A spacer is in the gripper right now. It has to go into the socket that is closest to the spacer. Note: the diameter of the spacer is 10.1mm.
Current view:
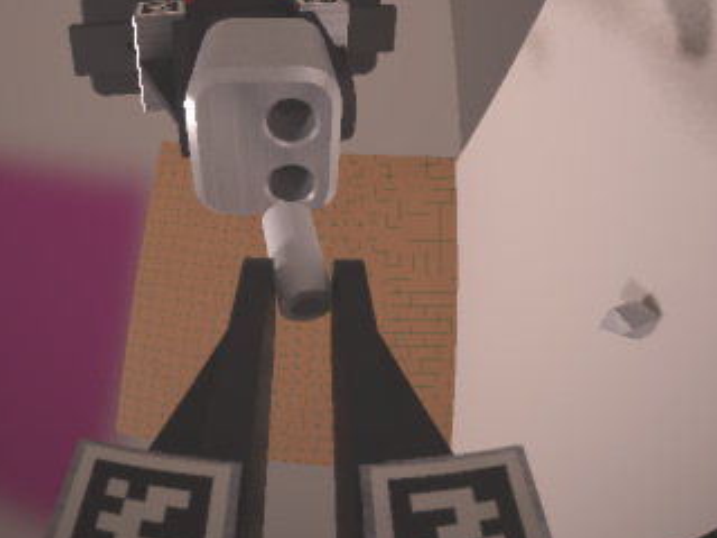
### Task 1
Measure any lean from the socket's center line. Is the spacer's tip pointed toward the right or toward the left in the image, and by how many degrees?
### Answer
Toward the left, 6°
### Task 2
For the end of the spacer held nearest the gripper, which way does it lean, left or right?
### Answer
right
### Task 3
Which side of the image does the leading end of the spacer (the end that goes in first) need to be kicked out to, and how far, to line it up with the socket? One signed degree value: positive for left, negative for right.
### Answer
-6°
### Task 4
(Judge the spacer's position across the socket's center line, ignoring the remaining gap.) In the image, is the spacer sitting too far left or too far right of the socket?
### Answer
Left
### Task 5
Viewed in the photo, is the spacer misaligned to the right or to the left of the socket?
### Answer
Left
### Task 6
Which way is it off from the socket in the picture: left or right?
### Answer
Left
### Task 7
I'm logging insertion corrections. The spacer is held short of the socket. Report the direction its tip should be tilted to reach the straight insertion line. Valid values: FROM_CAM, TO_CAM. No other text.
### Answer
FROM_CAM
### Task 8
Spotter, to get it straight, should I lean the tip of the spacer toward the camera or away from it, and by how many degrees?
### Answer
Away from the camera, 7°
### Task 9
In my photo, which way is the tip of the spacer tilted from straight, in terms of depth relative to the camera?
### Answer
Toward the camera
